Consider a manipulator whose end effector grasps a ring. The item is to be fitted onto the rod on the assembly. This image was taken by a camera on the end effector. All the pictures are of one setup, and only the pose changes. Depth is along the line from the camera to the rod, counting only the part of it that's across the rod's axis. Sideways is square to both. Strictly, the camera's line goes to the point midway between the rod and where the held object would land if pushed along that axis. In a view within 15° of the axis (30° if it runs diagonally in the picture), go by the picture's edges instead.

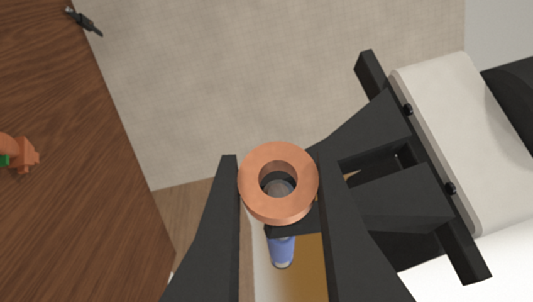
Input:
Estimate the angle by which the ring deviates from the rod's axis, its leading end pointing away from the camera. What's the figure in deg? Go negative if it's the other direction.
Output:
0
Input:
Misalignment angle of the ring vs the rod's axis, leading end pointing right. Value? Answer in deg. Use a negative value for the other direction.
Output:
0
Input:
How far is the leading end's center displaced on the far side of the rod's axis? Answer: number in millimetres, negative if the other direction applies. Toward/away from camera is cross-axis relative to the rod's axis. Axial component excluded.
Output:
0.0

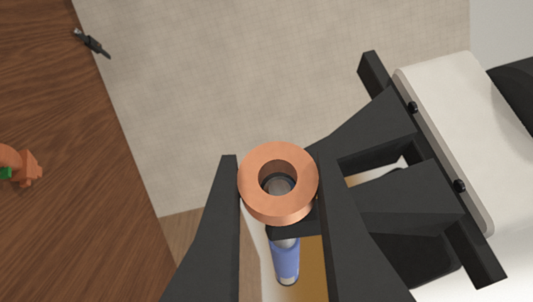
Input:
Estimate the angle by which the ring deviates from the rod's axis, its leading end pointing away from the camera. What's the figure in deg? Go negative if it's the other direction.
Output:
-1
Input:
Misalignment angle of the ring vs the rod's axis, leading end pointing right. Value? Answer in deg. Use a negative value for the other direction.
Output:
0
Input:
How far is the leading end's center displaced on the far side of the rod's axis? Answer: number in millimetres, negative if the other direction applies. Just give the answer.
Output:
-0.2

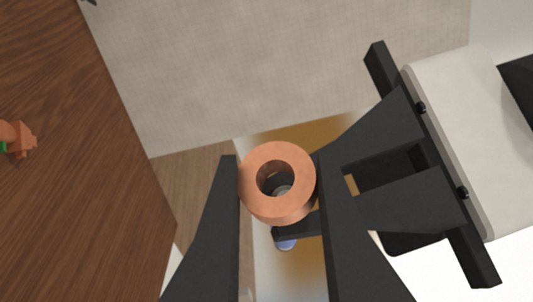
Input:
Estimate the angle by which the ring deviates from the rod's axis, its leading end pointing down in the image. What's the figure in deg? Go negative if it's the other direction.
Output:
+8
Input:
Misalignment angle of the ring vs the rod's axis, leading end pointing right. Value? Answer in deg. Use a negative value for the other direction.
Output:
+9
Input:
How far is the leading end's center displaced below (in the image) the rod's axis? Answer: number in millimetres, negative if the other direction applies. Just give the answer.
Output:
-3.5

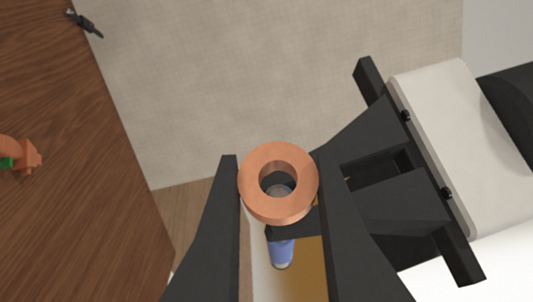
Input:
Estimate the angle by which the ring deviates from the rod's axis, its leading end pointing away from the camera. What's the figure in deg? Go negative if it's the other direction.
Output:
0
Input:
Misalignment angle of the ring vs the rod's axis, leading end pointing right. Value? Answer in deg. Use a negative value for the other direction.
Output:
0
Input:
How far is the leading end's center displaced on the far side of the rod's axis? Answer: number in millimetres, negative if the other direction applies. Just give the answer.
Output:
+0.4

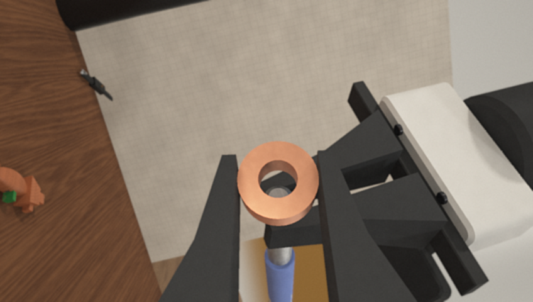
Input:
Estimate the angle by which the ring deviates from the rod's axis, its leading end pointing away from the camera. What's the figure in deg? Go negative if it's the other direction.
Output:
+11
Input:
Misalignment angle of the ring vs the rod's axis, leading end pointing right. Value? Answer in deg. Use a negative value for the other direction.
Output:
0
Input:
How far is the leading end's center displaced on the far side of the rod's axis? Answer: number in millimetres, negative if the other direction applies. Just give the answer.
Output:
-3.9

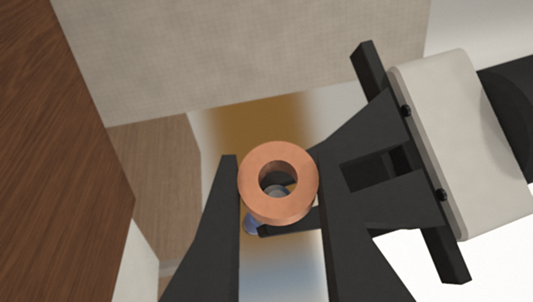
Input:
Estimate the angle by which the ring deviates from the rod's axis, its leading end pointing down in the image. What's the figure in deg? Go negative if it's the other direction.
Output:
+9
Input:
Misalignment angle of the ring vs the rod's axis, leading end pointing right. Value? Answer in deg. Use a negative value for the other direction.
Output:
+7
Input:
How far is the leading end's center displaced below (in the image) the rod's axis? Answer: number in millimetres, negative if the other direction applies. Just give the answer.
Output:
-3.8

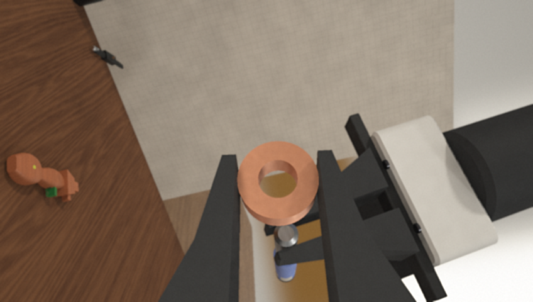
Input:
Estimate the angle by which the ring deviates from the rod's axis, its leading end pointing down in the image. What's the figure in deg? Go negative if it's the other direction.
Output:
0
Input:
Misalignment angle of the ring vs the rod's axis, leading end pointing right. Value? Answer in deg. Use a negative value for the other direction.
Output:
0
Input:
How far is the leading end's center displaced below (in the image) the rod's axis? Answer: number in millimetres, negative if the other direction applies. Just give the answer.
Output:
-2.9

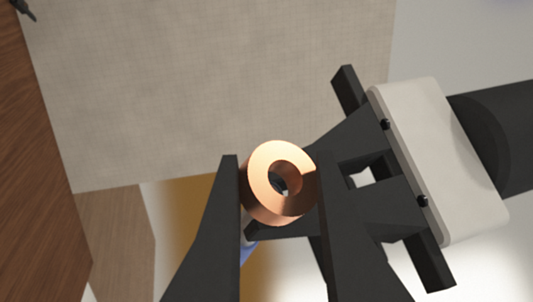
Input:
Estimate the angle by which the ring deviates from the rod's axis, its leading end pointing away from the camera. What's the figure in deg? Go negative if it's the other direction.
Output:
-10
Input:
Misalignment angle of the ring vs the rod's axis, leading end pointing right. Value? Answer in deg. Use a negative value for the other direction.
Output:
-12
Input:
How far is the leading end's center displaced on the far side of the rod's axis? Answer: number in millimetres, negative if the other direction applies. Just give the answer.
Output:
0.0
